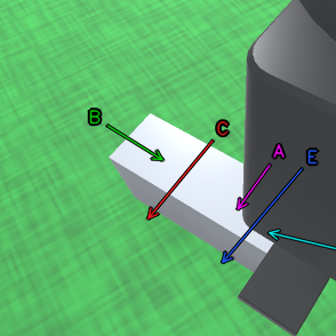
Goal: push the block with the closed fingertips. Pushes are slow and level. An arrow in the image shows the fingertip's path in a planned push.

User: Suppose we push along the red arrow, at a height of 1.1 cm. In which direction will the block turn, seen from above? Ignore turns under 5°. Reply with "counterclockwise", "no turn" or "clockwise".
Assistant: counterclockwise
